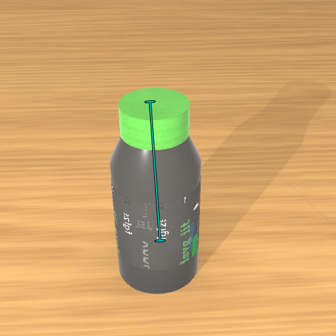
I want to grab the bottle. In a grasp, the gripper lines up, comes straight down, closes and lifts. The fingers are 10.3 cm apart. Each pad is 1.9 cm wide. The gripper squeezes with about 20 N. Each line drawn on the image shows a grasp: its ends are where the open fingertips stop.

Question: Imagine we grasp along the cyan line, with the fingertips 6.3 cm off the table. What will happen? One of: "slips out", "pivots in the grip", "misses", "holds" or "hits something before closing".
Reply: holds
